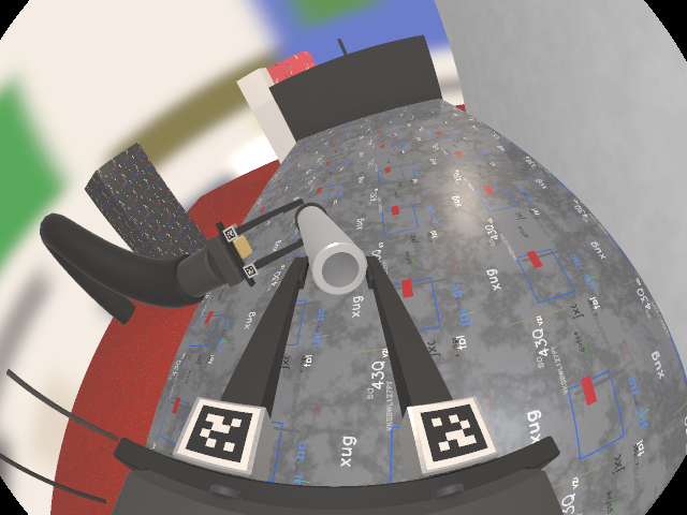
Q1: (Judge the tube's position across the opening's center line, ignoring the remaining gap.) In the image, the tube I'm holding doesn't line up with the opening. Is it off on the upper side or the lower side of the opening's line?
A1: upper

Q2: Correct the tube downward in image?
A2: Yes

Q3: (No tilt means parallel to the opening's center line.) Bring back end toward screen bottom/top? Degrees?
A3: Toward screen top, 4°

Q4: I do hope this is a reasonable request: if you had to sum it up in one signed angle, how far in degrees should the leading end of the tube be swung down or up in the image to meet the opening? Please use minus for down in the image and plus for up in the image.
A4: -4°

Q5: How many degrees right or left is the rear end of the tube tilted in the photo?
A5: 6° right.

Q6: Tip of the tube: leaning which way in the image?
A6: Left
